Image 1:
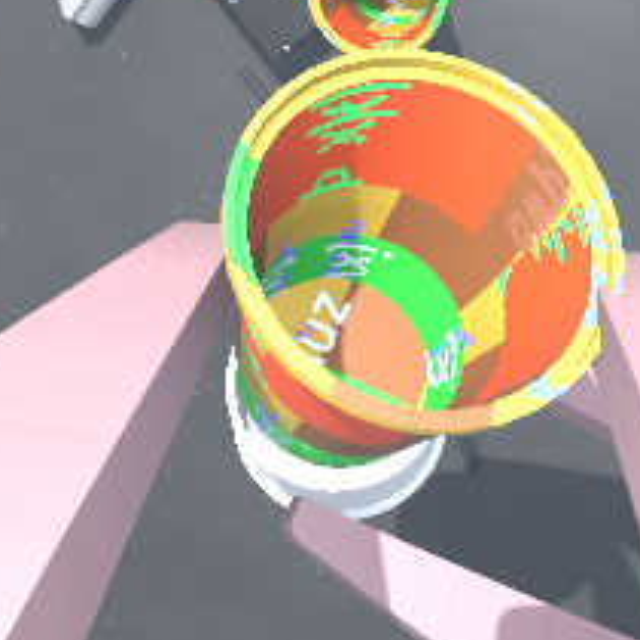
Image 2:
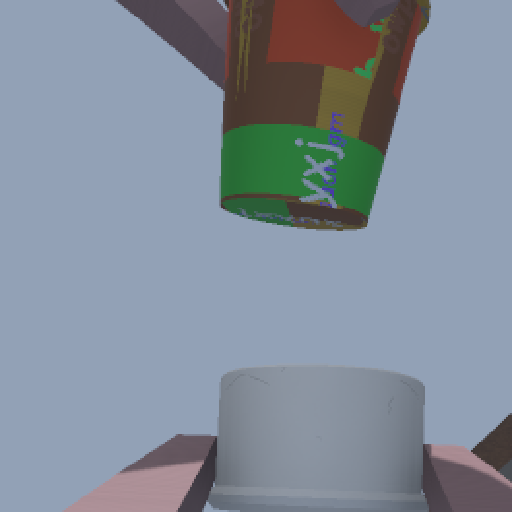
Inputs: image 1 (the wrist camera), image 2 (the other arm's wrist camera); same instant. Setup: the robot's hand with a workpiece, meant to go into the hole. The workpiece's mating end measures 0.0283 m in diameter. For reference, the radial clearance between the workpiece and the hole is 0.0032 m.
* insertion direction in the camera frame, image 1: [-0.04, 0.36, 0.93]
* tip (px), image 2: (293,214)
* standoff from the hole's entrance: 31.8 mm
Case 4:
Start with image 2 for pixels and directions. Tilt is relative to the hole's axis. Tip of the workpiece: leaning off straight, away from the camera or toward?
Away
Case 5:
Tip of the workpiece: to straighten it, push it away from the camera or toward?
Toward
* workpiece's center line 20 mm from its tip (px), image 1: (369,319)
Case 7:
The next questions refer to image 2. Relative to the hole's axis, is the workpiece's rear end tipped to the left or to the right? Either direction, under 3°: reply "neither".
right
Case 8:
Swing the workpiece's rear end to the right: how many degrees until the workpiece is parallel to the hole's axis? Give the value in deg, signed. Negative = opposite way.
-5
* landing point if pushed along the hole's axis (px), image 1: (343,425)
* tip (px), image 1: (335,368)
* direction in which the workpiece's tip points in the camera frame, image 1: [-0.28, 0.36, 0.89]
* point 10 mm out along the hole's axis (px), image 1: (333,363)
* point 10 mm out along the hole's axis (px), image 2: (324,330)
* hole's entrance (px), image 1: (335,381)
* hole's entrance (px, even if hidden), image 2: (322,382)
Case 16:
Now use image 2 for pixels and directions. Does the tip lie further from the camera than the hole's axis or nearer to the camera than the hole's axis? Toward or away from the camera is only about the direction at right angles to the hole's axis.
nearer
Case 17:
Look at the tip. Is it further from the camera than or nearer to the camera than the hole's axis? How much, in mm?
4.0 mm nearer
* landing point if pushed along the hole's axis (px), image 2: (285,377)
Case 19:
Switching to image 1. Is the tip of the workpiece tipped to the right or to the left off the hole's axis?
left
